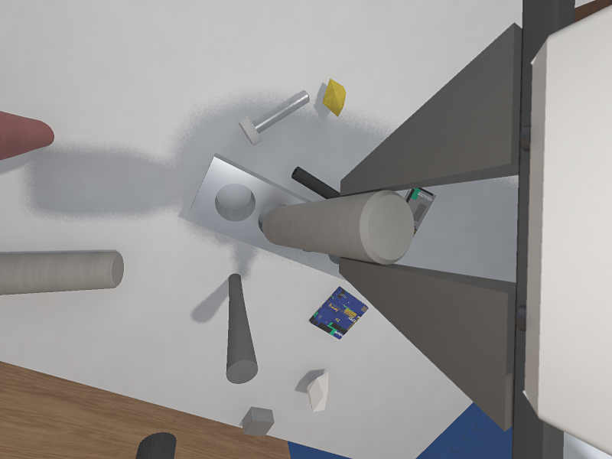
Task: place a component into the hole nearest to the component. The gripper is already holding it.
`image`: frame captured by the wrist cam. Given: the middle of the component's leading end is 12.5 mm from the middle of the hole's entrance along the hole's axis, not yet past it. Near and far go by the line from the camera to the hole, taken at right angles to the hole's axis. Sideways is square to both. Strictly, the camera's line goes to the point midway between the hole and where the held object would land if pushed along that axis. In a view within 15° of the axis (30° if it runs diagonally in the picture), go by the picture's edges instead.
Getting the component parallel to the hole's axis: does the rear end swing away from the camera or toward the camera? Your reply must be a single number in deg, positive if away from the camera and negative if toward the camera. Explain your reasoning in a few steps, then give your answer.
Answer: Leading end at (279, 226)
50 mm back along its center line: (313, 226)
If it were straight, that would be at (297, 255)
The difference has a component of 13.2 px toward the camera
At about 1.53 px/mm, that's 13.2 / 1.53 = 8.6 mm
Its rear end leans asin(8.6 / 50) = 10° that way, so its leading end points away from the camera
Answer: 10
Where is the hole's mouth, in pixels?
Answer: (276, 220)
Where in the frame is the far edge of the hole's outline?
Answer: (284, 235)
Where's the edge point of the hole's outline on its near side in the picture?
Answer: (267, 205)
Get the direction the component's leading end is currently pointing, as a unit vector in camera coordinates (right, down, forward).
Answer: [-0.48, -0.02, 0.88]
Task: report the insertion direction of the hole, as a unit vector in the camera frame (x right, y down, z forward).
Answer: [-0.29, -0.35, 0.89]
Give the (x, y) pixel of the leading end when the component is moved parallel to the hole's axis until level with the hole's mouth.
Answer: (276, 220)
